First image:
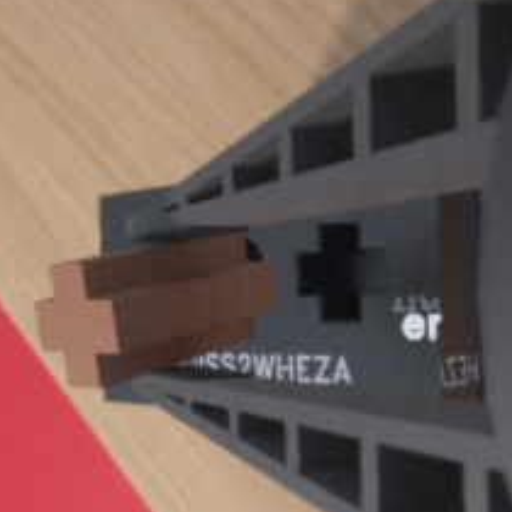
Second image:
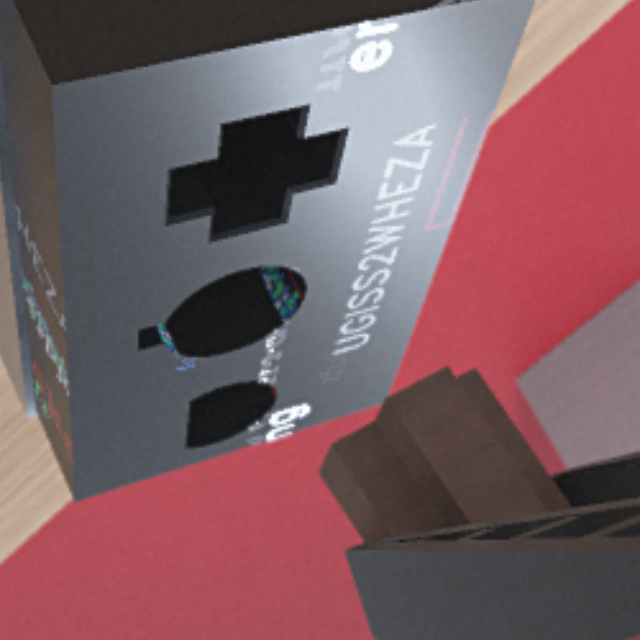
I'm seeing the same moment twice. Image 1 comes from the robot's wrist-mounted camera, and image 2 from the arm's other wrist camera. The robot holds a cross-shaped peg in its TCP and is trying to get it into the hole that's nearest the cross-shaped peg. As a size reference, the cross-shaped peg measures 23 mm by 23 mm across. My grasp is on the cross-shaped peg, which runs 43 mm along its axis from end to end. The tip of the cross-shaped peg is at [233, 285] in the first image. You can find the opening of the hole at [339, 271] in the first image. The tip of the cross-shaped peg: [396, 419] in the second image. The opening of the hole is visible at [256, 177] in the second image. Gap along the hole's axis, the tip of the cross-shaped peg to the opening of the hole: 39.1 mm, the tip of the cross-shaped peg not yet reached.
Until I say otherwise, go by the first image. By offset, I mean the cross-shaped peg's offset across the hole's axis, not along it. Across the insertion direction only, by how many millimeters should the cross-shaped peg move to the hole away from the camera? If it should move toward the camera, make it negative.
-1.7 mm
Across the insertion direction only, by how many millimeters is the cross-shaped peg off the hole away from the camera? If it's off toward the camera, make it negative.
+1.7 mm
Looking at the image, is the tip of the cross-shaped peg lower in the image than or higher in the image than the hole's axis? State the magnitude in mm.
3.4 mm lower
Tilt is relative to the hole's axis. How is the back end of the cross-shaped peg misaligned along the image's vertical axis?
Tilted down
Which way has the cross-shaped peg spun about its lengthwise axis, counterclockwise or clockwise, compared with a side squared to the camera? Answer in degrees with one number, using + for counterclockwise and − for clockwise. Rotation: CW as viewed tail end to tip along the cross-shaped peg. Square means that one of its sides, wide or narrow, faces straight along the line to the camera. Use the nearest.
-9.1
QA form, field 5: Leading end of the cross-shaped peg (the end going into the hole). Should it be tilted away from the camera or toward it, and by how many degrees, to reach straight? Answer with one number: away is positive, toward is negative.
3.3°
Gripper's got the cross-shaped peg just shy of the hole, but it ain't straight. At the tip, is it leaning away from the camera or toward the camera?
Toward
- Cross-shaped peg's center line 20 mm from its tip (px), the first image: [166, 302]
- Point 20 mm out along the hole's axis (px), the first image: [291, 270]
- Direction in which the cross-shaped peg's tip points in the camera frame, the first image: [0.71, -0.20, 0.67]
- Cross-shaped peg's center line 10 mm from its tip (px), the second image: [439, 482]
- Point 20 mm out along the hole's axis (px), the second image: [316, 298]
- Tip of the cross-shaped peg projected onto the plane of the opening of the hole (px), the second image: [277, 180]
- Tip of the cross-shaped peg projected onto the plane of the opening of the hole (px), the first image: [333, 285]
